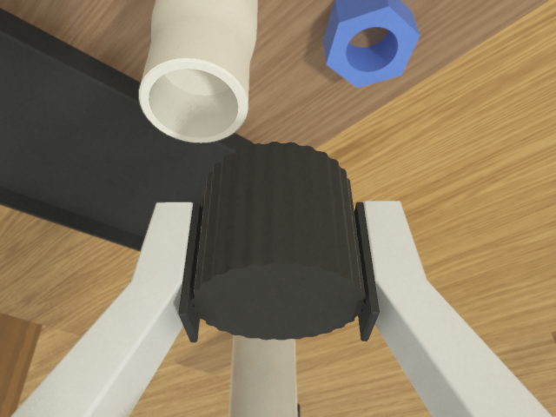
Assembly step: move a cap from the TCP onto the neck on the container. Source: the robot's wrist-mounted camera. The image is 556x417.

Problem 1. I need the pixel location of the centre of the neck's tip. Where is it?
[194, 105]
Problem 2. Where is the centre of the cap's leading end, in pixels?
[277, 193]
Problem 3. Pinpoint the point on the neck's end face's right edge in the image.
[245, 110]
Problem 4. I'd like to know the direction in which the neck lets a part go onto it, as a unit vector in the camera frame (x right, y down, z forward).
[-0.01, -0.80, 0.60]
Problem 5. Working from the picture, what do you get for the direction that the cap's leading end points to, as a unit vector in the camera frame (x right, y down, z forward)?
[-0.01, -0.79, 0.61]
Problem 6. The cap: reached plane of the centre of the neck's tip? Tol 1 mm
No
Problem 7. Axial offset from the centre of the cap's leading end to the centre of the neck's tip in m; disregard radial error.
0.0275 m
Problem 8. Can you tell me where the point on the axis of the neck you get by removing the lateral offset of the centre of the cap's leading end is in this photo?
[182, 188]
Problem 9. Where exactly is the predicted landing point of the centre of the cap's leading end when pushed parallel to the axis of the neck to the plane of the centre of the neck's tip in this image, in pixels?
[276, 112]
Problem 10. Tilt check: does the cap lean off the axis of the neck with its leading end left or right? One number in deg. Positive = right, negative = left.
1
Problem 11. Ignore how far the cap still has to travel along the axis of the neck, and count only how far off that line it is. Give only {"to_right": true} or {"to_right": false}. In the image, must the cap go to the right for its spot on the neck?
{"to_right": false}
